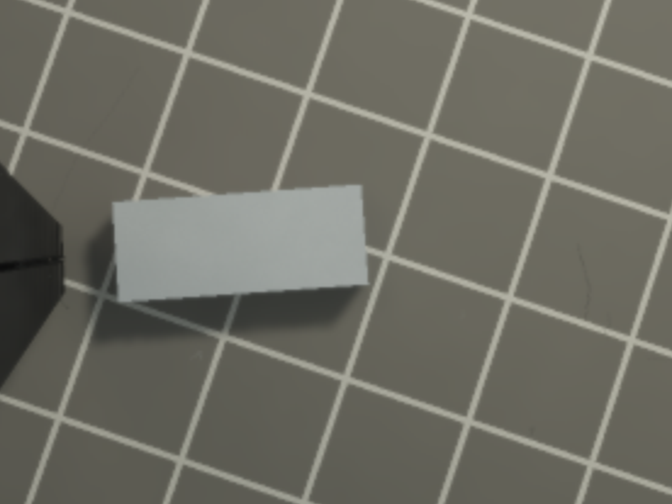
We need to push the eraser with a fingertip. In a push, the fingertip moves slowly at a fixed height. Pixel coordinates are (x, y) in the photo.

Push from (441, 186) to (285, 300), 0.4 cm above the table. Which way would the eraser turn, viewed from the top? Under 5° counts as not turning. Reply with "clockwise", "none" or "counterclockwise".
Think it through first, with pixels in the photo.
In the photo, it goes mostly left.
The center of mass is at (242, 242).
The push's line passes below the center of mass.
Pushing left, below the center of mass, turns it clockwise.
Answer: clockwise
